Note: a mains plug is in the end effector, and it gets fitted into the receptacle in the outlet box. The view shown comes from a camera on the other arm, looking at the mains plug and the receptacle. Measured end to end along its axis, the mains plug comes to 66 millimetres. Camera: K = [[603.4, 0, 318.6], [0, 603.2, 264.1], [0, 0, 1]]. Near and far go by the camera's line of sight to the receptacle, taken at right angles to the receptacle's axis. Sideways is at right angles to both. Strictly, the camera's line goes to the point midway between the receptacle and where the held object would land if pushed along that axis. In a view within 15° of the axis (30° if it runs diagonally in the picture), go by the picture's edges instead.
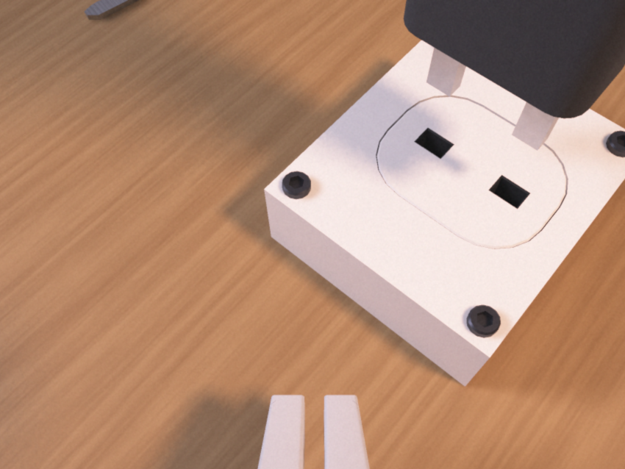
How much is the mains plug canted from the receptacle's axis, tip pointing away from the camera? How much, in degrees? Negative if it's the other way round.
0.0

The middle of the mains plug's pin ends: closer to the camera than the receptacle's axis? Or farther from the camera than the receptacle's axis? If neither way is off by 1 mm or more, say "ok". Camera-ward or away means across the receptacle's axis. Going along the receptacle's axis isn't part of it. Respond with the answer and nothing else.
ok

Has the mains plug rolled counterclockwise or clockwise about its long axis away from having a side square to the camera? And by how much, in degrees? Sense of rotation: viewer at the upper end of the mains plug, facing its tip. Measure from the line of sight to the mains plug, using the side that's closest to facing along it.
18.0° clockwise

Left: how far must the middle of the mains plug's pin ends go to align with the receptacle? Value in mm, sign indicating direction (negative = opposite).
-2
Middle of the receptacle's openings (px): [471, 166]
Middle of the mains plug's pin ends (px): [484, 111]
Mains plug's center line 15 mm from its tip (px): [503, 59]
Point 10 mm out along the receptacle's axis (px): [480, 141]
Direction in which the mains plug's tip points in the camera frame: [0.00, 0.44, 0.90]
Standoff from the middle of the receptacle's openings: 19 mm
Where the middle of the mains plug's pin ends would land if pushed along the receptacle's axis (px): [464, 164]
